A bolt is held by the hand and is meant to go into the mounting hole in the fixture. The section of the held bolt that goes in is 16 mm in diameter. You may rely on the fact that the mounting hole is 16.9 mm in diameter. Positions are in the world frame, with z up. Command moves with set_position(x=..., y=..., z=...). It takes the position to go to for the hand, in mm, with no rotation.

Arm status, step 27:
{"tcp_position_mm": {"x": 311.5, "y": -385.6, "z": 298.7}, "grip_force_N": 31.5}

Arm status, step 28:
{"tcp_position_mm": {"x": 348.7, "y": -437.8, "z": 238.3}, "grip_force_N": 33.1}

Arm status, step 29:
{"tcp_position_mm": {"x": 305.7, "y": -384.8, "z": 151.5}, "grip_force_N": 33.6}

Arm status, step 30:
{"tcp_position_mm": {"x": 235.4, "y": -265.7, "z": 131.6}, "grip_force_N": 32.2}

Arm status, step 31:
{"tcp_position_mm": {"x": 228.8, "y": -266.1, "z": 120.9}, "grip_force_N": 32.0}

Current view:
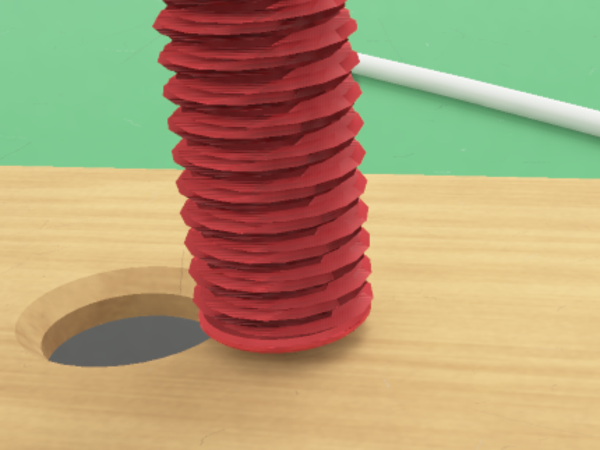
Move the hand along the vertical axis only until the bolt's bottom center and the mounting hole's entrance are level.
set_position(x=228.8, y=-266.1, z=119.3)

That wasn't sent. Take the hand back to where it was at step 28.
set_position(x=348.7, y=-437.8, z=238.3)

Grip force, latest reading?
32.0 N
